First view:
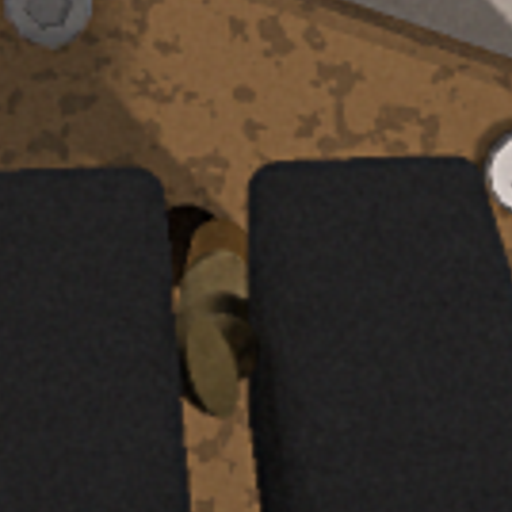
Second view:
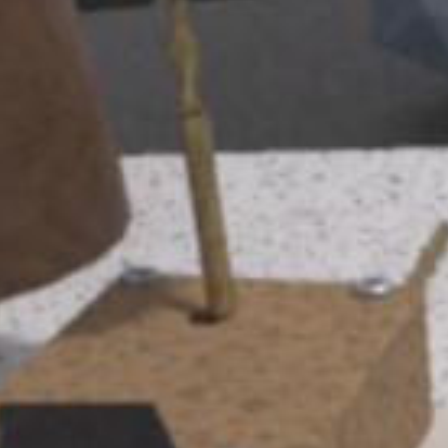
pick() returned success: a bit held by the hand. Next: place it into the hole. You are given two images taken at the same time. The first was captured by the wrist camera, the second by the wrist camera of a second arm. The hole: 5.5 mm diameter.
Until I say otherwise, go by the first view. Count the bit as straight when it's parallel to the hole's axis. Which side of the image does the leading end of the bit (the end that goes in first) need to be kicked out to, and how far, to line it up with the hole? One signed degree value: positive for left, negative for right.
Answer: 4°

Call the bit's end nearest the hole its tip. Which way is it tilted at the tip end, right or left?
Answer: right

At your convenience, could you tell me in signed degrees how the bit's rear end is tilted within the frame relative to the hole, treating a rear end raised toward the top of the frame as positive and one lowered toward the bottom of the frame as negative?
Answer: +7°

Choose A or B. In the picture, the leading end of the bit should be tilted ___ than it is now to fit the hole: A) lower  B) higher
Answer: B

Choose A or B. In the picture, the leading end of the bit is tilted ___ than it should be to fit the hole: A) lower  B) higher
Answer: A

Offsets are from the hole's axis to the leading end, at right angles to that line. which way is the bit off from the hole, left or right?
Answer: right

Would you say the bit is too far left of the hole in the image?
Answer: No

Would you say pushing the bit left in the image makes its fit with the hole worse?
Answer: No
